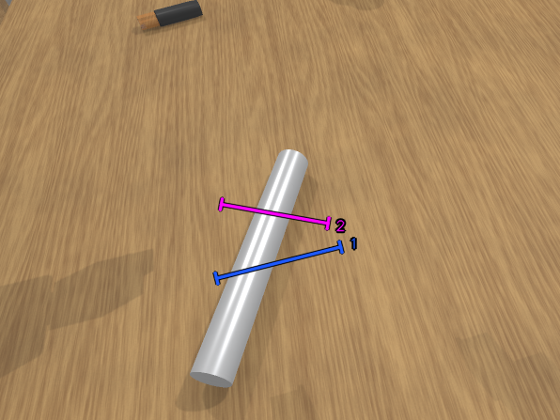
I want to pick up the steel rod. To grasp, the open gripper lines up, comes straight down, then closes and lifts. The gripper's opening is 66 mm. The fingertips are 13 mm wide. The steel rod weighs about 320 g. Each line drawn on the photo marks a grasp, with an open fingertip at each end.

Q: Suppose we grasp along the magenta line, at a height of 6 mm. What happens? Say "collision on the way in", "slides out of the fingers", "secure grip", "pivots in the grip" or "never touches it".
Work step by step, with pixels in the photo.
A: Open fingertips: [221, 204] and [328, 223]
Way in: clear.
The fingers overlap it by 13 mm from their tips.
Width at the pads: 19 mm
Once gripped, the pads press on it head-on.
Weight: about 320 g
Center of mass: [258, 252], 29 mm horizontally from the middle of where it's gripped
The pads can hold that.
Answer: secure grip
